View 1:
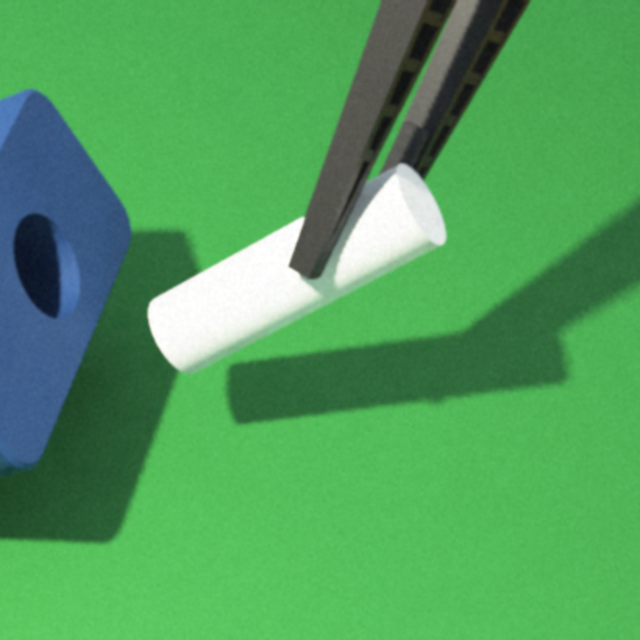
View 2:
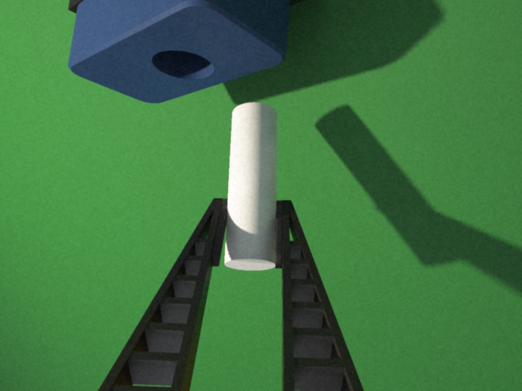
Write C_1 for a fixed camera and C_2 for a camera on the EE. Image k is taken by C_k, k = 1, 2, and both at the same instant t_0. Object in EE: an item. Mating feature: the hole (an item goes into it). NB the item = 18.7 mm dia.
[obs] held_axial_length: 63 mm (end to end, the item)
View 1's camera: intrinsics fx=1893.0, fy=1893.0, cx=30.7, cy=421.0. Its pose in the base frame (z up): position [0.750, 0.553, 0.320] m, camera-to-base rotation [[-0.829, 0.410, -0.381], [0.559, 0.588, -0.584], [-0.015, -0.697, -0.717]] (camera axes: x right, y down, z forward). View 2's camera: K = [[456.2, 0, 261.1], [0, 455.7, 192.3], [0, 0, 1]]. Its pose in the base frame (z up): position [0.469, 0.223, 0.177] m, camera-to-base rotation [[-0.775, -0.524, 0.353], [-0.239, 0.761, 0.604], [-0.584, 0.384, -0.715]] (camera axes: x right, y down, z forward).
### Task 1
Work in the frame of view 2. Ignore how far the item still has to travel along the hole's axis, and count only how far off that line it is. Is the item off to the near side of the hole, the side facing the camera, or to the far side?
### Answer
far
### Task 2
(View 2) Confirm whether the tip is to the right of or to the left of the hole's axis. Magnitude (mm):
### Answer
30.0 mm right
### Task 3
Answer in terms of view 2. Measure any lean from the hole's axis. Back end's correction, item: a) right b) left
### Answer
b
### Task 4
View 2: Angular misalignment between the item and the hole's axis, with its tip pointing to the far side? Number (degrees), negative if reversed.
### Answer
11
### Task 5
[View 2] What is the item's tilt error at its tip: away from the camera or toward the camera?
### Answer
The tip is off by 11° away from the camera.
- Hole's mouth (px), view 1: (47, 265)
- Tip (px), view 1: (174, 336)
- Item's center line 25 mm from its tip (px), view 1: (267, 286)
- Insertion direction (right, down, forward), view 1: [-0.79, 0.22, 0.58]
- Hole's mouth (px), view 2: (183, 65)
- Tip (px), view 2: (254, 114)
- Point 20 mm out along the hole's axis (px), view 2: (177, 115)
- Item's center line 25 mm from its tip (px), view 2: (253, 169)
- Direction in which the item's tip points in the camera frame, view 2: [0.02, -0.93, 0.37]
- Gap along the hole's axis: 10.5 mm
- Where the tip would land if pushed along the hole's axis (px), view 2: (256, 91)
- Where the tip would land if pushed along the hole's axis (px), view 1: (136, 347)
